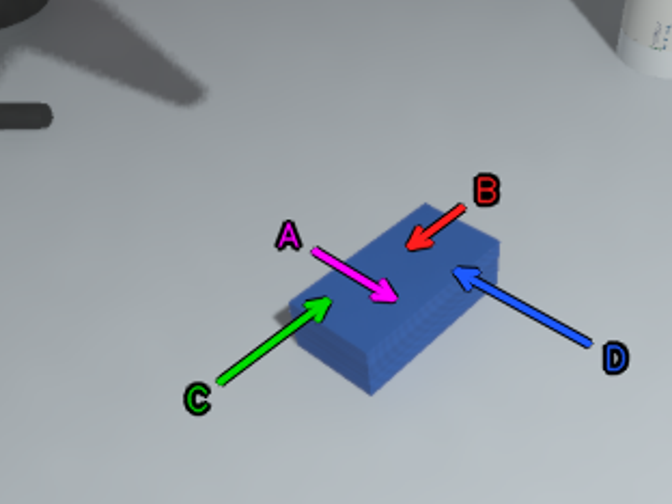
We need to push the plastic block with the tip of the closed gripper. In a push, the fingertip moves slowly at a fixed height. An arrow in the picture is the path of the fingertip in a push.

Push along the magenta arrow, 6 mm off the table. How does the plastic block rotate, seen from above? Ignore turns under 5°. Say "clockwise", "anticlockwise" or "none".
none
